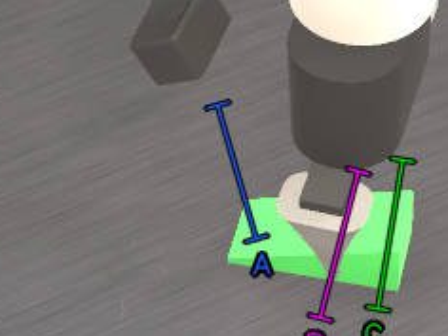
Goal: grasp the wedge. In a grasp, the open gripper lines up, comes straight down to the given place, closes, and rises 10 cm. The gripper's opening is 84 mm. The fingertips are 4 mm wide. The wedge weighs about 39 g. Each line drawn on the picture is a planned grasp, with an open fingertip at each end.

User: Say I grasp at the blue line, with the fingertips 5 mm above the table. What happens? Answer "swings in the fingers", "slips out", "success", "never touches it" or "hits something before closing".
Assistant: hits something before closing
